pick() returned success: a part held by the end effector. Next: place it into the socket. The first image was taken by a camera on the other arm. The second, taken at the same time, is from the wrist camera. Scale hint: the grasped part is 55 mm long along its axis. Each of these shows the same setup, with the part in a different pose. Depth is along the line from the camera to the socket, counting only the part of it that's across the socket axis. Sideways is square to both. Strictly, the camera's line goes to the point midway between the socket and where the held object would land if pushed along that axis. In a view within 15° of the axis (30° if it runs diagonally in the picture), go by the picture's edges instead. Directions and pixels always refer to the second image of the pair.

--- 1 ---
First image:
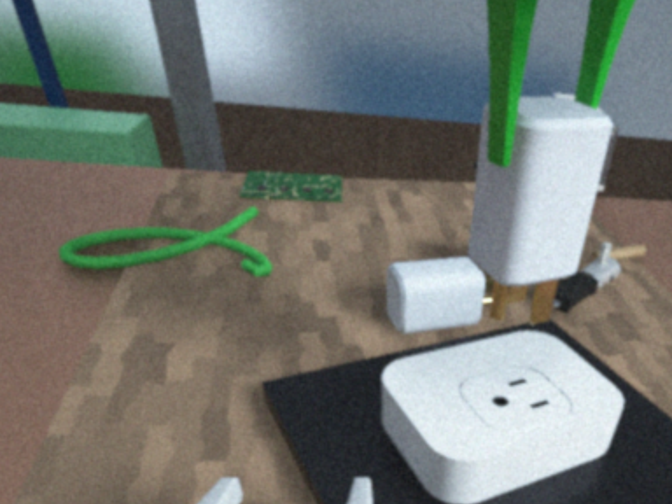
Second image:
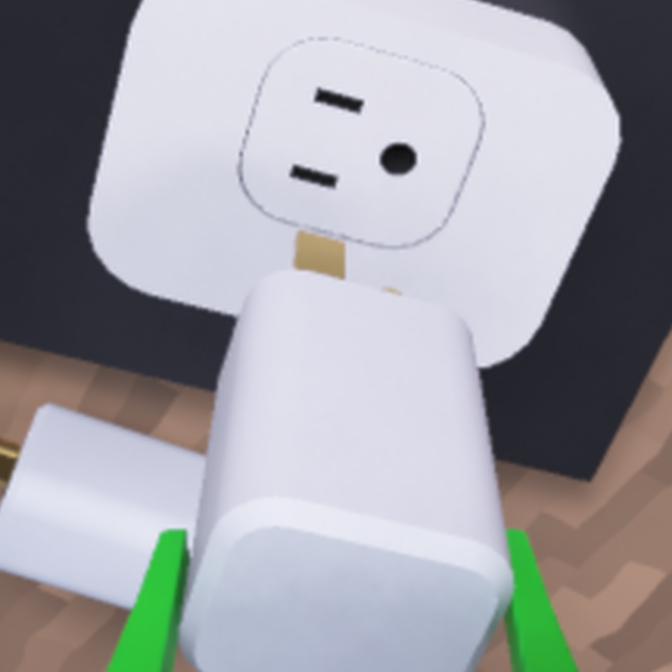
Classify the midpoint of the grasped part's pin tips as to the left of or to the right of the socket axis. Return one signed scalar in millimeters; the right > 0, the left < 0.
-2.3
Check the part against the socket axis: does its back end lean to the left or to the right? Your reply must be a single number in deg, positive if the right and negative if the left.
0
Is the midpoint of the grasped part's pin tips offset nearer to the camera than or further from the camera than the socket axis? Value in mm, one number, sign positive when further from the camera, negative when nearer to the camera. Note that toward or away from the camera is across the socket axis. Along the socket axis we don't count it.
8.1
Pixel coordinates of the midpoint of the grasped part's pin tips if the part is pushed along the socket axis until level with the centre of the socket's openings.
[344, 197]
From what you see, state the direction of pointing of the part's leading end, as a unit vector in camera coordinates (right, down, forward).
[0.00, -0.46, 0.89]

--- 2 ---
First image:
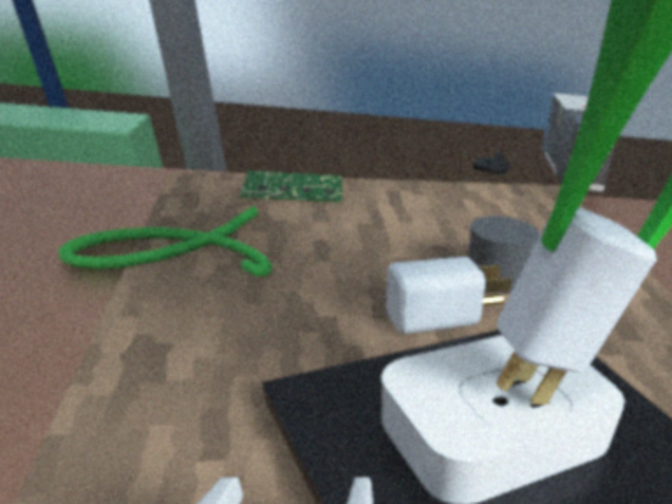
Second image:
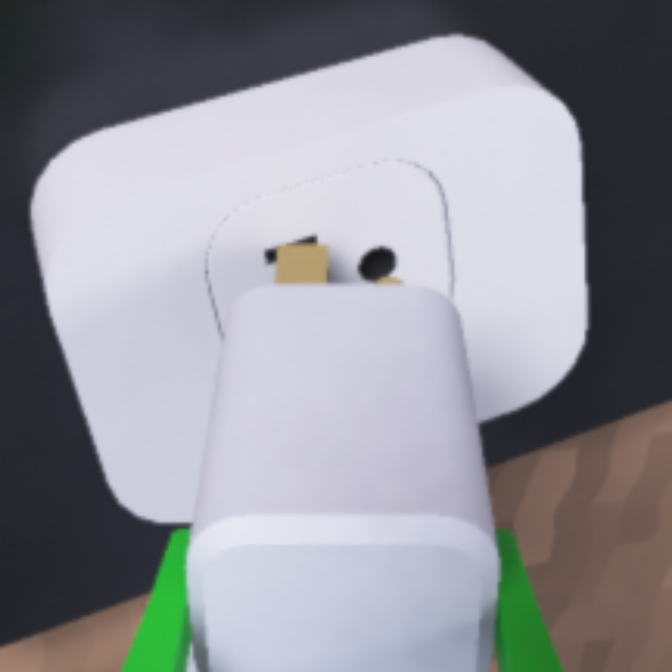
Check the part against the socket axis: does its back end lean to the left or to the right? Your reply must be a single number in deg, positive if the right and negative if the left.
-17
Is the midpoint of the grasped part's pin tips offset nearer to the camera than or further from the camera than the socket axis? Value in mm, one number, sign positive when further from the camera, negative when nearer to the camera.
0.1
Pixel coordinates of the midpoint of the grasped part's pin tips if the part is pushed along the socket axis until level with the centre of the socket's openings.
[336, 278]
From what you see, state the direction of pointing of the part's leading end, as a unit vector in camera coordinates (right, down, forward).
[0.00, -0.46, 0.89]

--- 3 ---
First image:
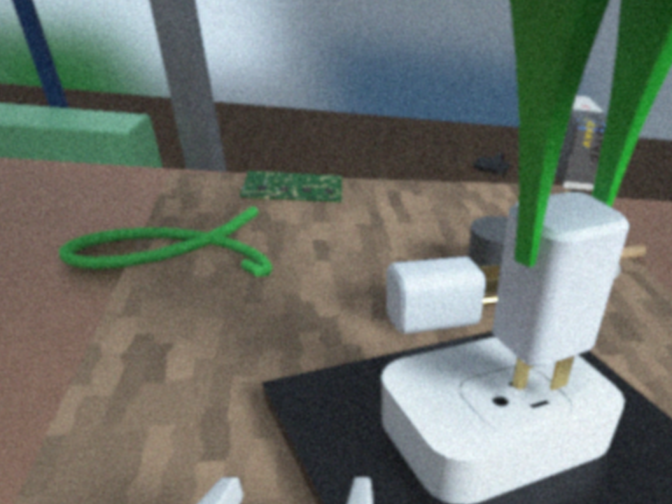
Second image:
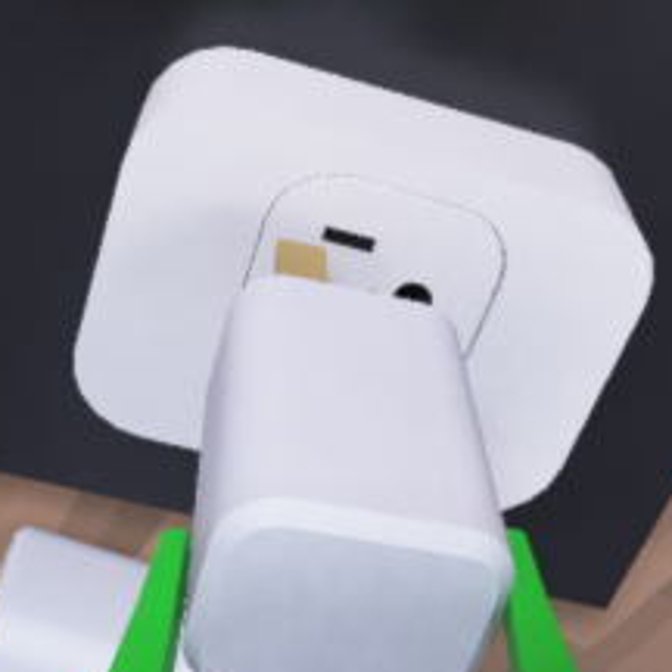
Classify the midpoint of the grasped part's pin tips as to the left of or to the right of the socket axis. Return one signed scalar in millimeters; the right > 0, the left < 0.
-5.9
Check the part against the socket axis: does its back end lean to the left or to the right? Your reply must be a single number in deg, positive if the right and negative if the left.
2
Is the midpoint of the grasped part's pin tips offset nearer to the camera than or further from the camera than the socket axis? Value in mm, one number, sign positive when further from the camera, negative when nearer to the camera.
-2.0
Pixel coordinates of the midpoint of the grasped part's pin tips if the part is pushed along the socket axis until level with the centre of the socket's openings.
[326, 277]
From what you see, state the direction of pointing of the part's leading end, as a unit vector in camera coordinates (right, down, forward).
[-0.05, -0.44, 0.89]
